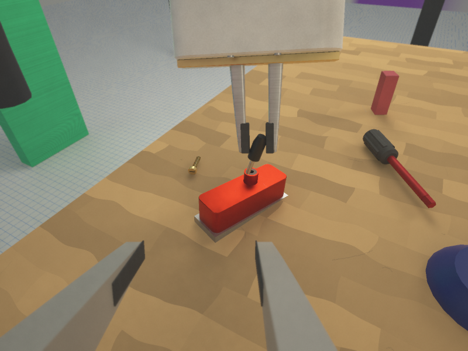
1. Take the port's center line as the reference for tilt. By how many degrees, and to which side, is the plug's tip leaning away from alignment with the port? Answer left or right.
14 degrees, left
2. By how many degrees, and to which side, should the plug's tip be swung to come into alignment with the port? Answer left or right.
14 degrees, right
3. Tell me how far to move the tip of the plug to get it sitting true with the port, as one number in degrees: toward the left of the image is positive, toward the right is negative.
-14°
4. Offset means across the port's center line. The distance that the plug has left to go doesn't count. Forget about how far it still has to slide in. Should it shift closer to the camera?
No
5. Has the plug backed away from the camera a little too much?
No
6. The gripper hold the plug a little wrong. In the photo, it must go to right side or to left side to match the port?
Right side
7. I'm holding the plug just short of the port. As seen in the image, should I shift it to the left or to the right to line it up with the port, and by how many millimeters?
To the right, 3.4 mm
